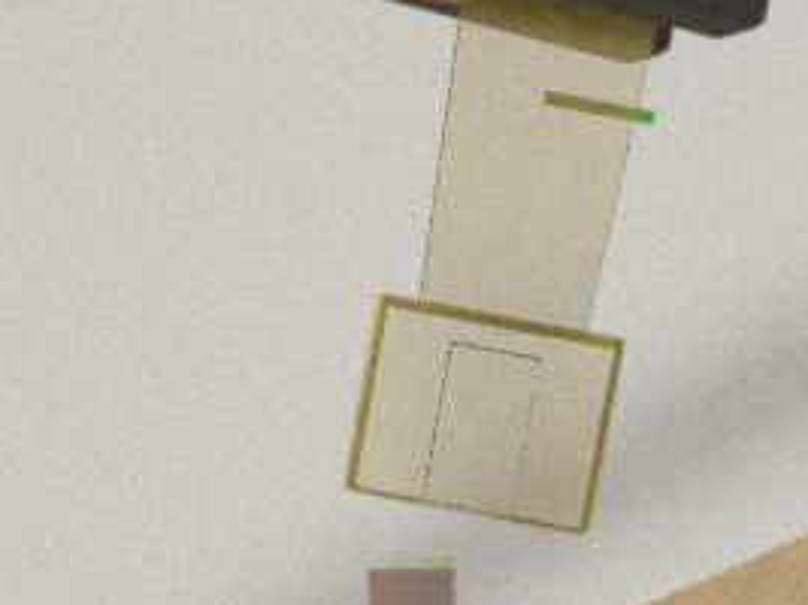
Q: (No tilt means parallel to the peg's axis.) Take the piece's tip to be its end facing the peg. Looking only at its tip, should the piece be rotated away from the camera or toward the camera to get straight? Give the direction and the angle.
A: Away from the camera, 7.9°

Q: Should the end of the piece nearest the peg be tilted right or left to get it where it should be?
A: right

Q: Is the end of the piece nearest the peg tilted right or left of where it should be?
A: left

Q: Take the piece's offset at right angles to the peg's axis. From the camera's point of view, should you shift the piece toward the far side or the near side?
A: The near side

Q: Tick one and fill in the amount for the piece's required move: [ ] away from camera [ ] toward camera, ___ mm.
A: Toward camera, 5 mm

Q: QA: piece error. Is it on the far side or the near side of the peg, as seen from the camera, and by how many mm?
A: Far side, 5 mm

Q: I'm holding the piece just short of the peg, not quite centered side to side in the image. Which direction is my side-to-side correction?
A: Leftward.
